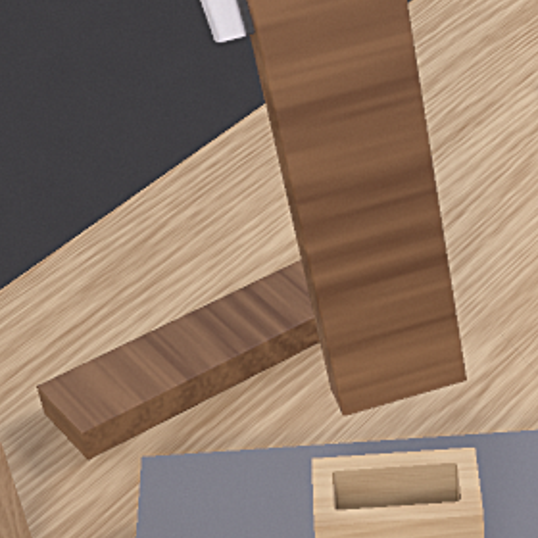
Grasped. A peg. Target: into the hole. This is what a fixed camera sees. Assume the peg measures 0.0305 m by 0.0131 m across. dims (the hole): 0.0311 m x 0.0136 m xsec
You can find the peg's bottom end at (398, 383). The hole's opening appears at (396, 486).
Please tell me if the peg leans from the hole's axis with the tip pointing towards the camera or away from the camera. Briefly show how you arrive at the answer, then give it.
If it were straight, the peg would be seen about 48° from end-on
It's seen about 56° from end-on
Its tail end leans 56 - 48 = 8° away from the camera, so its tip points towards the camera
Answer: towards

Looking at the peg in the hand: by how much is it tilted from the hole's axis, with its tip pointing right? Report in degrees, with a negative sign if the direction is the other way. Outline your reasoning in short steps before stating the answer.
Tip at (398, 383)
50 mm back along its center line: (361, 193)
If it were straight, that would be at (387, 206)
The difference has a component of 25.1 px left
At about 4.7 px/mm, that's 25.1 / 4.7 = 5.3 mm
Its tail end leans asin(5.3 / 50) = 6° that way, so its tip points right
Answer: 6

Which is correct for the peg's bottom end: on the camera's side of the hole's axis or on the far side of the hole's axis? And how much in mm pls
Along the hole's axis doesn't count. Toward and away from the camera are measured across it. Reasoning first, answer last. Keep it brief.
Tip at (398, 383), hole at (396, 486)
Gap along the axis ≈ 27.9 mm
Pushed straight in, it lands at (403, 468)
Its miss has a component of 17.5 px away from the camera
Scale that way ≈ 2.86 px/mm
Offset = 17.5 / 2.86 = 6.1 mm
Answer: far side, 6.1 mm

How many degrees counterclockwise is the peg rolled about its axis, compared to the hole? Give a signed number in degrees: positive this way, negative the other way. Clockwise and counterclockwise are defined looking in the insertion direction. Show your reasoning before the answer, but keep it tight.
Across its tip, its midline runs from (336, 401) to (459, 366)
Matched to the hole, that would run from (334, 393) to (462, 374)
So it's rolled about 13° counterclockwise
Answer: 13

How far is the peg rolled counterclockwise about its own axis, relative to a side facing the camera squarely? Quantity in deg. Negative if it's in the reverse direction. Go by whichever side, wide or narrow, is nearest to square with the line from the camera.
10

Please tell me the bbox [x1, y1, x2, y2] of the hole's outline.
[332, 462, 461, 510]

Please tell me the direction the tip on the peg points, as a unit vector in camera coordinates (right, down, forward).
[0.12, 0.74, 0.66]

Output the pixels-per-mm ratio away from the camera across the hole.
2.9

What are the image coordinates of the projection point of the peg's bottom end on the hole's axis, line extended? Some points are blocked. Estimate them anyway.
(390, 401)
